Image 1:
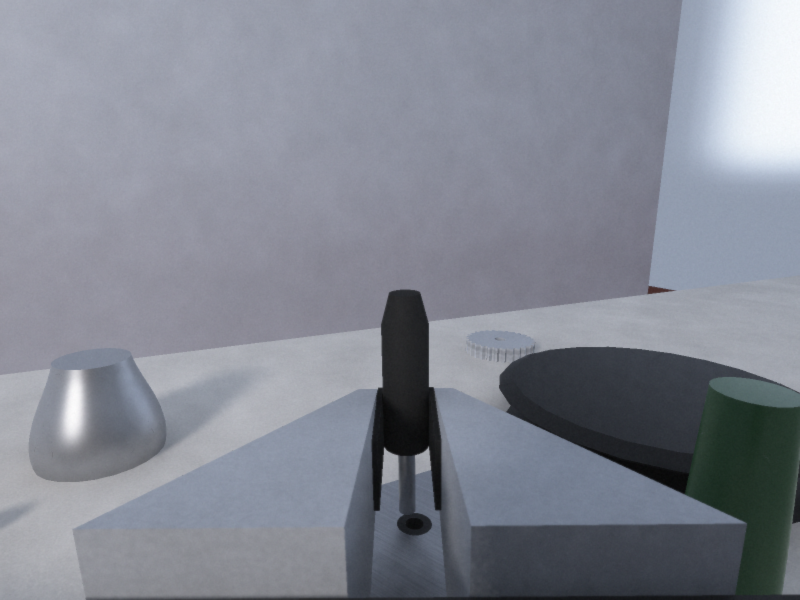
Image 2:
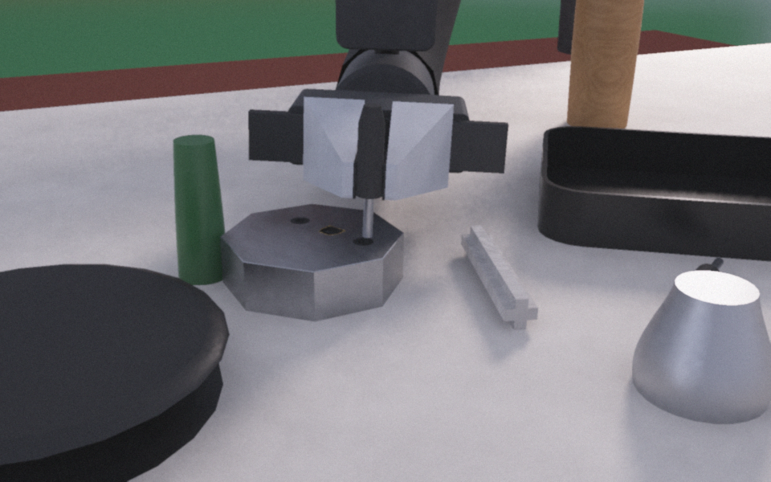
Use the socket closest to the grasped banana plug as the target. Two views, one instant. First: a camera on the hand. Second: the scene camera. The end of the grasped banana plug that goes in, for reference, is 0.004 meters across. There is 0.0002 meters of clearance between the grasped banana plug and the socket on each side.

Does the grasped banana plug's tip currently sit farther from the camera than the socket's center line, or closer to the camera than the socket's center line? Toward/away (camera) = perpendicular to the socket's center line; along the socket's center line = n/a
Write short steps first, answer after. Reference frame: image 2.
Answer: Image 2: tip at (367,237), socket at (363,241)
Image 1: tip at (407,511), socket at (414,523)
Let g be the gap along the axis, d the offset away from image 2's camera, and s the offset to the right in image 2
s ≈ 1.6 mm
In image 2 it looks 1.7 mm out along the axis: 0.93 g + 0.38 d = 1.7
In image 1 it looks 2.6 mm out along the axis: 0.81 g - 0.58 d - 0.06 s = 2.6
Solving: g = 2.4 mm, d = -1.3 mm
So: closer

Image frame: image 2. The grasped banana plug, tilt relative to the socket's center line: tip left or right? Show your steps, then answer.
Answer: Tip at (367,237)
50 mm back along its center line: (372,115)
If it were straight, that would be at (367,116)
The difference has a component of 4.1 px right
At about 2.61 px/mm, that's 4.1 / 2.61 = 1.6 mm
Its top leans asin(1.6 / 50) = 2° that way, so its tip points left
So: left

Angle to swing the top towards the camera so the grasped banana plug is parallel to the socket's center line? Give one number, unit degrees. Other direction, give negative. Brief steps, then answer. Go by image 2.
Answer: Tip at (367,237)
50 mm back along its center line: (372,115)
If it were straight, that would be at (367,116)
The difference has a component of 0.9 px farther from the camera
At about 0.63 px/mm, that's 0.9 / 0.63 = 1.4 mm
Its top leans asin(1.4 / 50) = 2° that way, so its tip points closer to the camera
So: 2

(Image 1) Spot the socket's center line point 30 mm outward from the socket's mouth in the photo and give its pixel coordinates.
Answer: (417,406)

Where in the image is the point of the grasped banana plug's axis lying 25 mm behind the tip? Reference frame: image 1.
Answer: (406,416)

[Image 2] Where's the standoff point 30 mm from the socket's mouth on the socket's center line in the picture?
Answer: (363,171)

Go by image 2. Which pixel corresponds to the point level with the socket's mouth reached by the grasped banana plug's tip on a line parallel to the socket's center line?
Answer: (367,242)

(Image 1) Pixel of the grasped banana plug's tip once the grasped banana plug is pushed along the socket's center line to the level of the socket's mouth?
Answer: (407,520)
